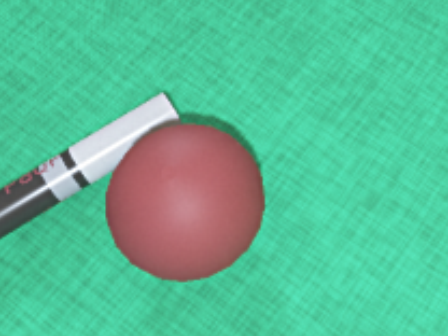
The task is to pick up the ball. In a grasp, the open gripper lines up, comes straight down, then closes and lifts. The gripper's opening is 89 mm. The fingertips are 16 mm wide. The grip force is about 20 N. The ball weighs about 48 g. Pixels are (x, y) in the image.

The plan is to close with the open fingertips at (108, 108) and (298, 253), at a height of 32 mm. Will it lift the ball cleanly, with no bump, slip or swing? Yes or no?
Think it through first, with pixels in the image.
Way in: clear.
The fingers overlap it by 21 mm from their tips.
Width at the pads: 51 mm
Once gripped, the pads press on it about 10° from head-on.
Weight: about 48 g
Center of mass: (187, 201), 8 mm horizontally from the middle of where it's gripped
The pads can hold that.
Answer: Yes
